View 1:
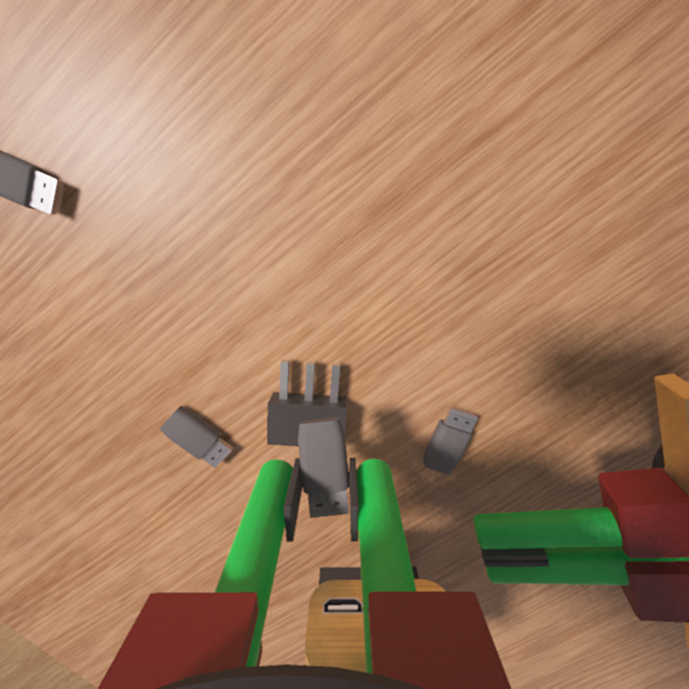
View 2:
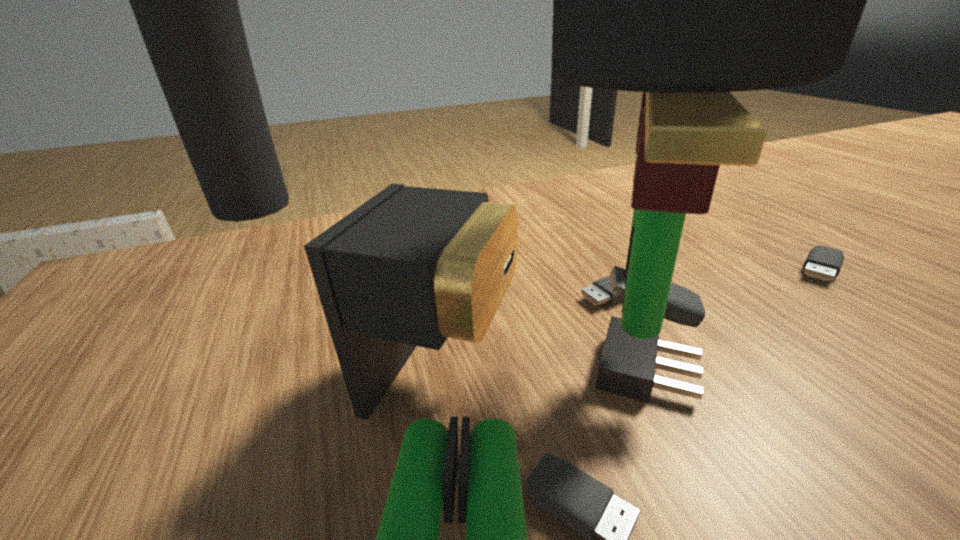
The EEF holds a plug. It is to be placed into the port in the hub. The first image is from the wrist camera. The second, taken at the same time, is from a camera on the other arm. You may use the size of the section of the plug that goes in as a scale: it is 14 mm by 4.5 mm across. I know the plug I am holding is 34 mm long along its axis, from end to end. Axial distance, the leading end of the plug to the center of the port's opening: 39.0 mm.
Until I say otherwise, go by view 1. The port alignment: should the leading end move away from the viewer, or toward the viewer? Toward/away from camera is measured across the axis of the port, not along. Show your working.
View 1: leading end at (329, 513), port at (342, 605)
View 2: leading end at (612, 279), port at (509, 263)
Let g be the gap along the axis, d the offset away from view 1's camera, and s the offset to the right in view 1
s ≈ -4.5 mm
In view 1 it looks 26.3 mm out along the axis: 0.59 g + 0.81 d + 0.02 s = 26.3
In view 2 it looks 39.4 mm out along the axis: 0.97 g + 0.13 d - 0.19 s = 39.4
Solving: g = 39.2 mm, d = 4.0 mm
=> Toward
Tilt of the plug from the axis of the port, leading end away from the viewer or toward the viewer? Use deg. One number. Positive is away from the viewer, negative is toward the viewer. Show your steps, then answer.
If it were straight, the plug would be seen about 47° from end-on
It's seen about 67° from end-on
Its tail end leans 67 - 47 = 20° away from the viewer, so its leading end points toward the viewer
=> -20
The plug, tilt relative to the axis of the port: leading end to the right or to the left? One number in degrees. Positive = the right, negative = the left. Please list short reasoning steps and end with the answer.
Leading end at (329, 513)
30 mm back along its center line: (320, 430)
If it were straight, that would be at (328, 441)
The difference has a component of 8.0 px to the left
At about 2.82 px/mm, that's 8.0 / 2.82 = 2.8 mm
Its tail end leans asin(2.8 / 30) = 5° that way, so its leading end points to the right
=> 5
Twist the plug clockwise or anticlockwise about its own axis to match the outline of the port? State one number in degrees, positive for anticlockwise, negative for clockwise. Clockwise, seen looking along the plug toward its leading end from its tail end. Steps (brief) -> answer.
Across its leading end, its midline runs from (310, 515) to (348, 511)
Matched to the port, that would run from (310, 515) to (348, 511)
So it's rolled about 0°
=> 0
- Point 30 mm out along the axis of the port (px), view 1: (342, 543)
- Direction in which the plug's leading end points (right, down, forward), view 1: [0.11, 0.99, -0.06]
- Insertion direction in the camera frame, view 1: [0.00, 0.96, 0.27]
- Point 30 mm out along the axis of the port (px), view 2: (587, 273)
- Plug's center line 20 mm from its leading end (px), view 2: (662, 297)
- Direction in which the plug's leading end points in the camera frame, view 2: [-0.94, -0.35, 0.01]
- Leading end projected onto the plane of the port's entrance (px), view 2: (512, 266)
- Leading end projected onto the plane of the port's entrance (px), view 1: (331, 595)
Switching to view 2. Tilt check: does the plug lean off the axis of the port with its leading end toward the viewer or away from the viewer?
Toward
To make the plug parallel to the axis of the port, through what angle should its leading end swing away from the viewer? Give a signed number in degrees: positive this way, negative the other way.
16
